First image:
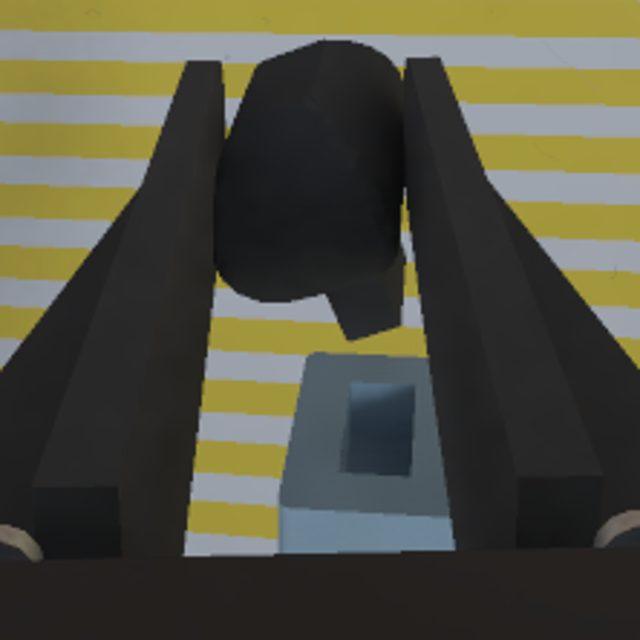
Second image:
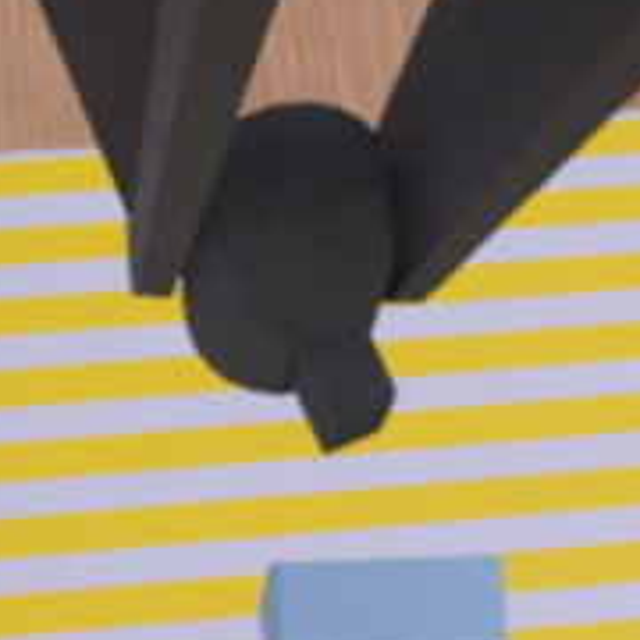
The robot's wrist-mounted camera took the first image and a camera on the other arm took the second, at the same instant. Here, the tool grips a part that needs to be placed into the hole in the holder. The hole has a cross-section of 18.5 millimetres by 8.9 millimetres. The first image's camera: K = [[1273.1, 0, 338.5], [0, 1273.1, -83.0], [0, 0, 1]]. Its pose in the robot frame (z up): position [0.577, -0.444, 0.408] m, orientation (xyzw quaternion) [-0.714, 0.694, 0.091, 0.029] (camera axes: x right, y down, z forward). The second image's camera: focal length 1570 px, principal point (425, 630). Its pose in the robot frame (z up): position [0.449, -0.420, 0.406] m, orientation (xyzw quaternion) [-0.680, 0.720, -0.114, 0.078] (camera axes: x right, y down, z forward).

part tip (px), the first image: (379, 298)
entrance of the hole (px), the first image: (378, 426)
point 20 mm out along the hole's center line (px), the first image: (379, 287)
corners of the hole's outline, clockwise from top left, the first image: (350, 382), (416, 385), (410, 476), (337, 472)
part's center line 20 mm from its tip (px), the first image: (319, 163)
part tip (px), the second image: (359, 427)
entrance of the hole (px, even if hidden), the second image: (371, 582)
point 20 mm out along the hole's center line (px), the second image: (361, 393)
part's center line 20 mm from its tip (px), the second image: (280, 257)
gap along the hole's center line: 17.0 mm
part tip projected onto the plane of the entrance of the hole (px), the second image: (368, 586)
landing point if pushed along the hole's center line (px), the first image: (379, 415)
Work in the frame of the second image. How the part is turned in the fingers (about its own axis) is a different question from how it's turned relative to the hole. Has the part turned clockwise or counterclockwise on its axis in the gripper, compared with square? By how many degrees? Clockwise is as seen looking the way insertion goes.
7 degrees clockwise
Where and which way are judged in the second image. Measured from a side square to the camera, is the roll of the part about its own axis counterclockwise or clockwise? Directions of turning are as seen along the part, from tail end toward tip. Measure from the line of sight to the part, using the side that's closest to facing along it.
counterclockwise
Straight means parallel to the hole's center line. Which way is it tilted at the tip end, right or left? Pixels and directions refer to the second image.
right
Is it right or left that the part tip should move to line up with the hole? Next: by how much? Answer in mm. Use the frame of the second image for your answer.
0.4 mm right
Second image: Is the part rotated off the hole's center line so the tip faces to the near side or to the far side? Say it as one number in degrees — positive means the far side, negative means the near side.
+3
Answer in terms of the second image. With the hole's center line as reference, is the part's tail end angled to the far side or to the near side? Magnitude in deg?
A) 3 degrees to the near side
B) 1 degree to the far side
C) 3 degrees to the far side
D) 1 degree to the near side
A
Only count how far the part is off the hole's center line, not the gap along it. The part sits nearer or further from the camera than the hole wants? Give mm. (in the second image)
Further, 2.4 mm.
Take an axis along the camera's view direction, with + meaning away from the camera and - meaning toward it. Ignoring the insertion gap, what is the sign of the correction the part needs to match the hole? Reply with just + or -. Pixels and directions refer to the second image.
-
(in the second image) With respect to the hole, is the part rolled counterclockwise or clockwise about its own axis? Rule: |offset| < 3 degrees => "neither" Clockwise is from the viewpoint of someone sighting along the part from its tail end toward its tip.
neither
